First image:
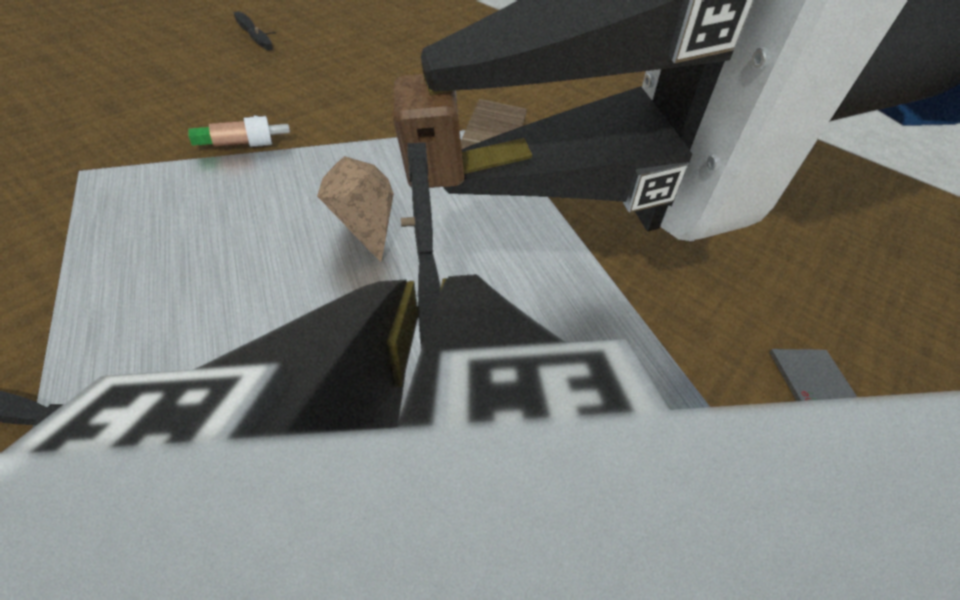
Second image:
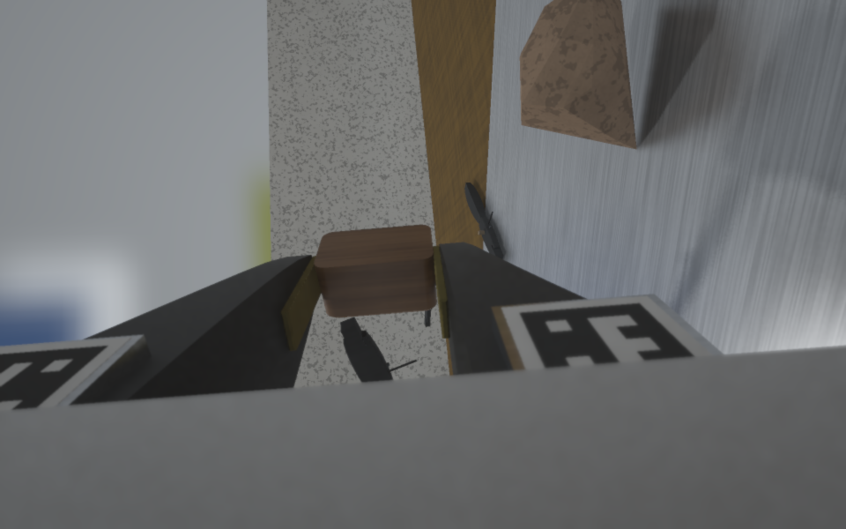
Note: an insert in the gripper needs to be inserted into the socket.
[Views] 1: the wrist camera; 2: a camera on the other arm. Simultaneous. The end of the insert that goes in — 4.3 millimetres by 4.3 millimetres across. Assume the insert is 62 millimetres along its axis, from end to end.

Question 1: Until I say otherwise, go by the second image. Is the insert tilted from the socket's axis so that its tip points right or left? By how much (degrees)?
Left, 13 degrees
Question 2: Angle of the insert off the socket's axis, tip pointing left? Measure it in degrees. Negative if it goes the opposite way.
13
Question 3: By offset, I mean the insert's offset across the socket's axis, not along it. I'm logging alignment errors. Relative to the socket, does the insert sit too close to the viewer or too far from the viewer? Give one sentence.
It sits too far from the viewer.
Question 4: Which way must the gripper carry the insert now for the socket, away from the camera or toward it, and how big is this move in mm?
Toward the camera, 2.9 mm.
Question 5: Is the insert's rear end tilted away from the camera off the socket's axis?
No
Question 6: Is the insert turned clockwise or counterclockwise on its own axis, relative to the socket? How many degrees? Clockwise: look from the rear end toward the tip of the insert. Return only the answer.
Clockwise, 9 degrees
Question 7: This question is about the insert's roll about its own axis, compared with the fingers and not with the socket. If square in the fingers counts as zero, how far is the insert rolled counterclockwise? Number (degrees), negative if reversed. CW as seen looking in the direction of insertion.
-10
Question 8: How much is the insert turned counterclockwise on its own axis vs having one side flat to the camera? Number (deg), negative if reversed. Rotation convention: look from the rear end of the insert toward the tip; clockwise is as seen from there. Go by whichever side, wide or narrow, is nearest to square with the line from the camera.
14
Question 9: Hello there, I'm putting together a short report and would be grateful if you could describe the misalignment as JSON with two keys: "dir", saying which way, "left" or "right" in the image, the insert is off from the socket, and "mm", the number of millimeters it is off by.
{"dir": "left", "mm": 3.9}
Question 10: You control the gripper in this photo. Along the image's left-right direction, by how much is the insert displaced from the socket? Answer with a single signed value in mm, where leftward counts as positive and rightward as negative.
+3.9 mm
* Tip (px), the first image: (416, 148)
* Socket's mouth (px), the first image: (426, 135)
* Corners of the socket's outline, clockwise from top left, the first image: (416, 128), (433, 127), (436, 141), (418, 142)
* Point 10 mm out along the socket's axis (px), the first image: (427, 161)
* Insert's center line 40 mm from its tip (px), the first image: (429, 303)
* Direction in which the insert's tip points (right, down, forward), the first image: [-0.11, -0.94, 0.32]
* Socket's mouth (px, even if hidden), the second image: (357, 298)
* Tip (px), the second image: (347, 323)
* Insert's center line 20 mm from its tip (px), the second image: (374, 372)
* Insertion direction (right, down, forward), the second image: [-0.08, -0.84, -0.54]
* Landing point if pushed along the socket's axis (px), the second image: (341, 295)
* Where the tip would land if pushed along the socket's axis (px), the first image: (416, 121)
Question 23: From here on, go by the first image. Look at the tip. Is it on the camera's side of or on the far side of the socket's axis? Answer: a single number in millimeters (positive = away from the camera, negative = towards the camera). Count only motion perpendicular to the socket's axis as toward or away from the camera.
-4.2
